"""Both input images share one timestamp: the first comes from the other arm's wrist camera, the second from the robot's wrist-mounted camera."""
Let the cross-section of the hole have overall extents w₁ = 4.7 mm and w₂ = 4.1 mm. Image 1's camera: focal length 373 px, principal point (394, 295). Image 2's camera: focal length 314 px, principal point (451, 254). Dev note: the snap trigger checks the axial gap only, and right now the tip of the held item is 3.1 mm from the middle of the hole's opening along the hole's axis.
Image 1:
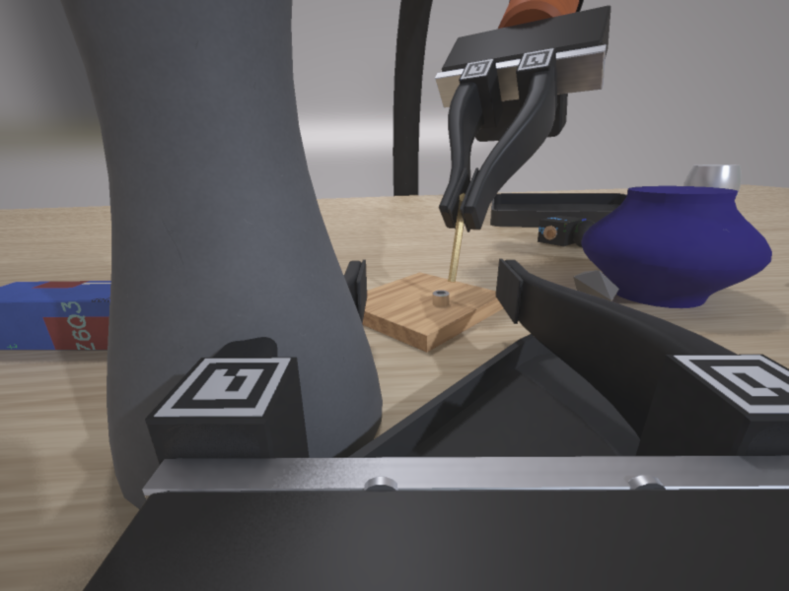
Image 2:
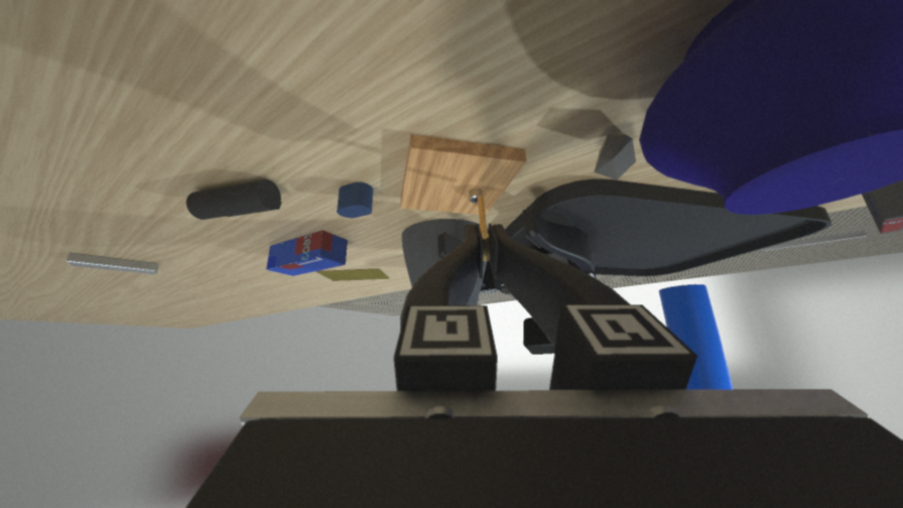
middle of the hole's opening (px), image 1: (440, 292)
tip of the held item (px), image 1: (451, 282)
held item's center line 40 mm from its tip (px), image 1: (463, 200)
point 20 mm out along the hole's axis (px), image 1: (441, 251)
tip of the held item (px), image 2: (480, 197)
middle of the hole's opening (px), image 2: (476, 200)
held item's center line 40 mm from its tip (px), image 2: (485, 254)
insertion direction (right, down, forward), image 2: [-0.02, -0.95, 0.31]
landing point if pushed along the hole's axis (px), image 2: (480, 193)
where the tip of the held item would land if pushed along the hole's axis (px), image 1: (451, 288)
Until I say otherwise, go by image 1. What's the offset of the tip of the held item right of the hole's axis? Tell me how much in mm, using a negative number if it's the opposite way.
4.9
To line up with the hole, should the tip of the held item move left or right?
left
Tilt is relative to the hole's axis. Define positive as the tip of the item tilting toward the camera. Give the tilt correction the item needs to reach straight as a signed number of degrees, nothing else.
-19
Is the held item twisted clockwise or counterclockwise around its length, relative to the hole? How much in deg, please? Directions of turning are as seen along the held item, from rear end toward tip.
Unclear from this view: probably between 30 deg clockwise and 28 deg counterclockwise. I'd look again from closer, or from another side.
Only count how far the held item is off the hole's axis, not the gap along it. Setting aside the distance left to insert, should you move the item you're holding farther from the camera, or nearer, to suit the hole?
Nearer
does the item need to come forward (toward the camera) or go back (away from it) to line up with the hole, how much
forward, 6.8 mm
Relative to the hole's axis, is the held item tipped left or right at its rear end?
right
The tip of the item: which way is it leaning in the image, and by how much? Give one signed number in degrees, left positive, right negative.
7°
